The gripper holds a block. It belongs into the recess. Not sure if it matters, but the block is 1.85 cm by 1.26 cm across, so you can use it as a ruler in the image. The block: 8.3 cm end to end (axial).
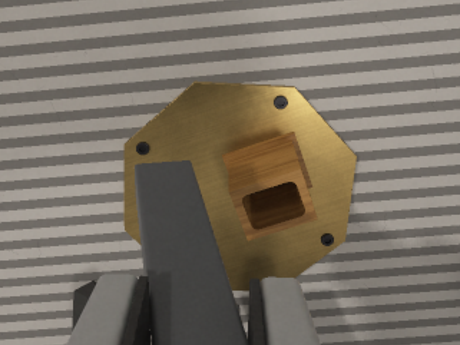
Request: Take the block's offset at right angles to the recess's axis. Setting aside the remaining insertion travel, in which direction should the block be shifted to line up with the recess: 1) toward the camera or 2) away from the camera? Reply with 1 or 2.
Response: 2
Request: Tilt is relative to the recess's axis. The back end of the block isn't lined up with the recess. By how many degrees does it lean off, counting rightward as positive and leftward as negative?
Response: +11.9°
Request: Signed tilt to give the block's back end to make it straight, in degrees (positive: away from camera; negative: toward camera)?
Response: -4.4°
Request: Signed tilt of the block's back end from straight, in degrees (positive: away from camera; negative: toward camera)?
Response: +4.4°
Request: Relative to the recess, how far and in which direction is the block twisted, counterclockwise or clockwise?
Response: It's twisted 20.6° clockwise.
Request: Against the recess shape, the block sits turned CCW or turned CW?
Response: CW
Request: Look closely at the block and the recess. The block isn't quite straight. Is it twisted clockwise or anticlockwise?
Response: clockwise
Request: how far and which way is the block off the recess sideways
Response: 38.4 mm left
